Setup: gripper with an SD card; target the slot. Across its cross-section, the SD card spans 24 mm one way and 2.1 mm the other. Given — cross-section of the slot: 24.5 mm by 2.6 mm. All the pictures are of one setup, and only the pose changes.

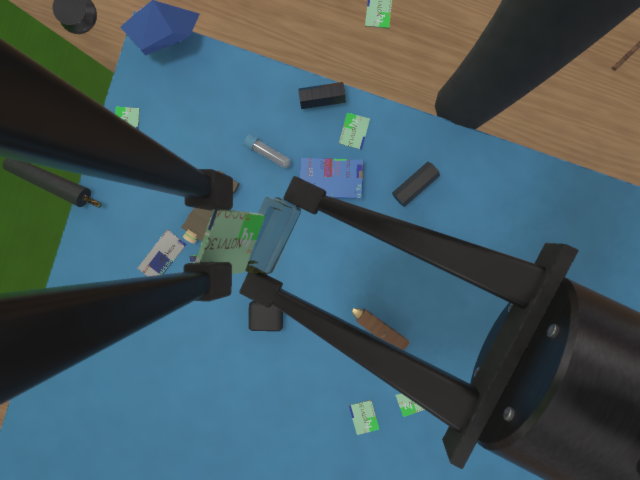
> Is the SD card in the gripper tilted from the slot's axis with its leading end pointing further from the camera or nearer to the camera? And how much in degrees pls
nearer, 9°
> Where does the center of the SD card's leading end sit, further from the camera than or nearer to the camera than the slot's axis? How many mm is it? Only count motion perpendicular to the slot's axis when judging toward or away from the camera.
further, 1.1 mm

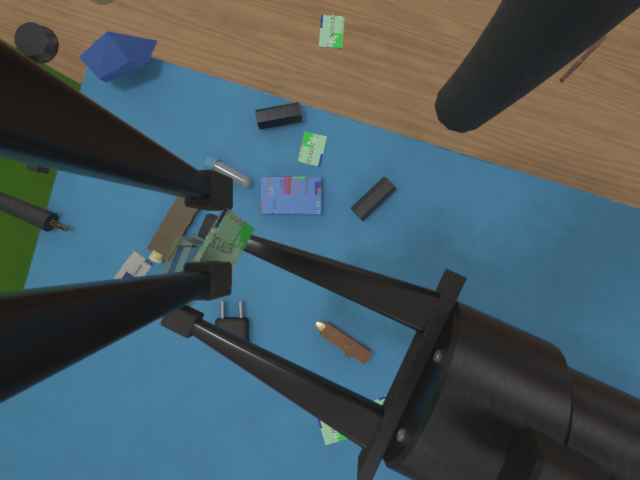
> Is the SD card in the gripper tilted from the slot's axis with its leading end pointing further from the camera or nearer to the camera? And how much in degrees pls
further, 5°
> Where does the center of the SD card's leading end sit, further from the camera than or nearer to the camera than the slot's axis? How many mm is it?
nearer, 33.9 mm

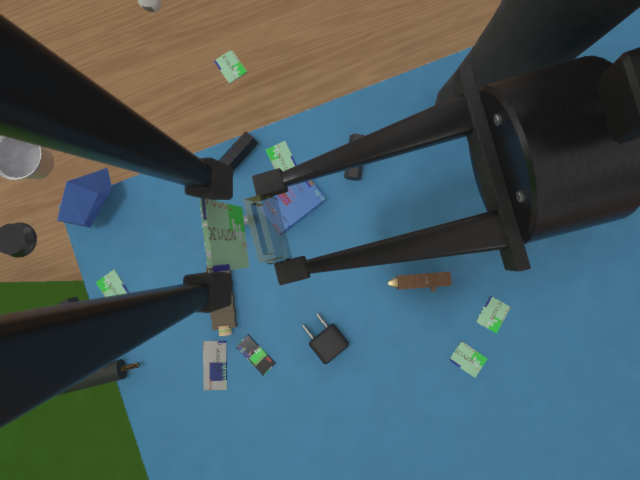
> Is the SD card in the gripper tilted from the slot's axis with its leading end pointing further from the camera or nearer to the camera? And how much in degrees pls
0°
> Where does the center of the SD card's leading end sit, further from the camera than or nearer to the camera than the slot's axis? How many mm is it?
nearer, 4.0 mm

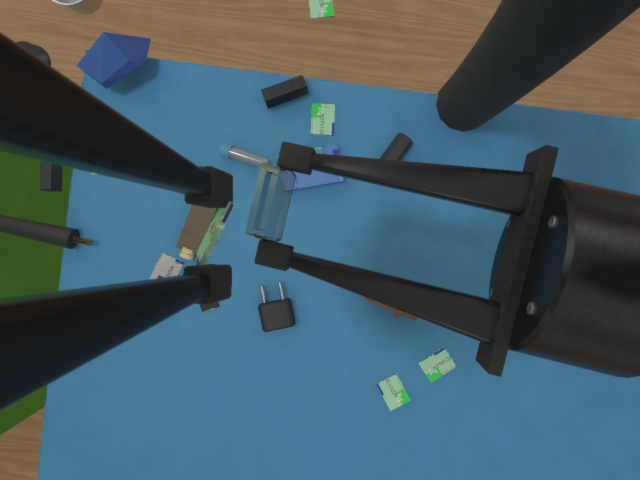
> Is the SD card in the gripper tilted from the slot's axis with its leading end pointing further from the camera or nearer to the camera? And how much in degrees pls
further, 26°
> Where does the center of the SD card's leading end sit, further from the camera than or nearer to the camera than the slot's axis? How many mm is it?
further, 13.3 mm

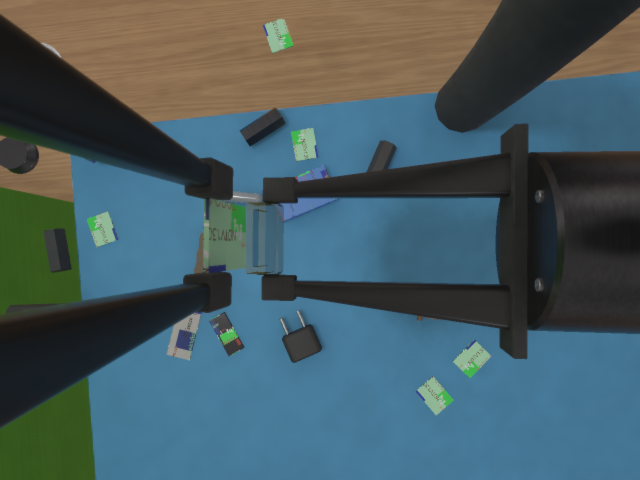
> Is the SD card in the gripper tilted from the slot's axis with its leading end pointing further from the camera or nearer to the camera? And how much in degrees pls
0°
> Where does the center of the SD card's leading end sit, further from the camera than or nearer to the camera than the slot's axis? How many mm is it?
0.0 mm

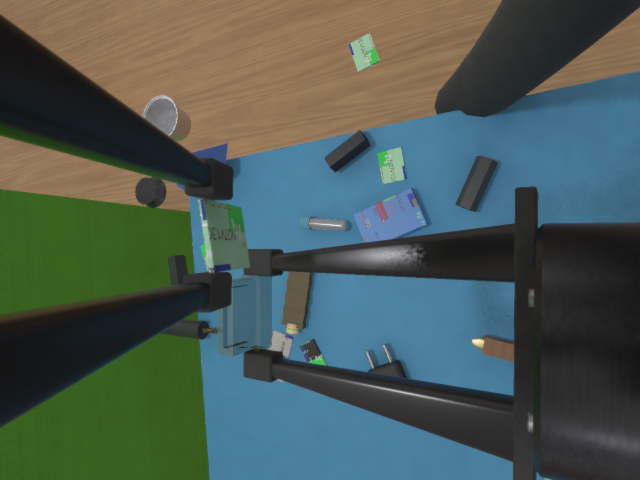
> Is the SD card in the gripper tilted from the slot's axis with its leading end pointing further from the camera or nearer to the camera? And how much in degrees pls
further, 22°
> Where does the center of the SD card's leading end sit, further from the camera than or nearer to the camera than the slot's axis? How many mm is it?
nearer, 15.4 mm

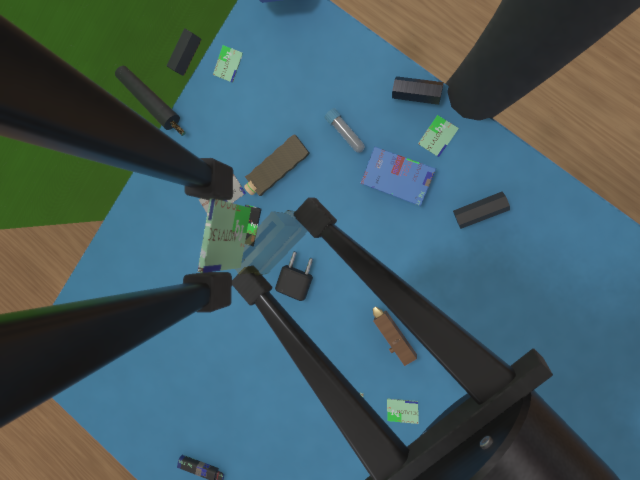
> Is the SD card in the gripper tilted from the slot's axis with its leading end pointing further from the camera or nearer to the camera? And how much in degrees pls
further, 11°
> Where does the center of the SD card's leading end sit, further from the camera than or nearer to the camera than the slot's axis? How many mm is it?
nearer, 1.7 mm

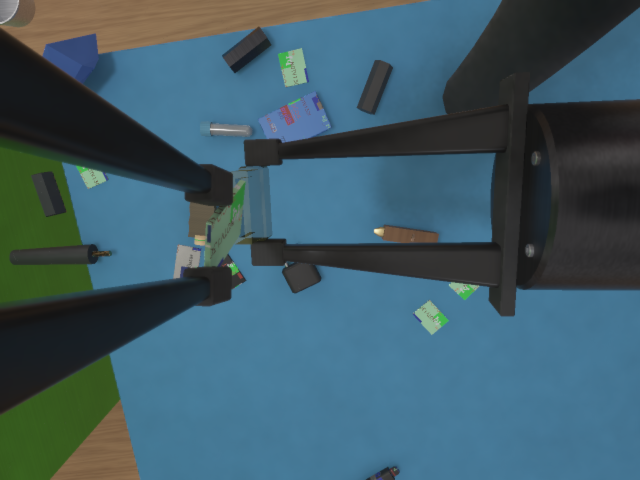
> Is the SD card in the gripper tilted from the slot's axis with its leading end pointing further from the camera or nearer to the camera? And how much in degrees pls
nearer, 7°
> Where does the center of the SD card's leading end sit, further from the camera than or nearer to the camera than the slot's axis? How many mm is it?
nearer, 5.0 mm
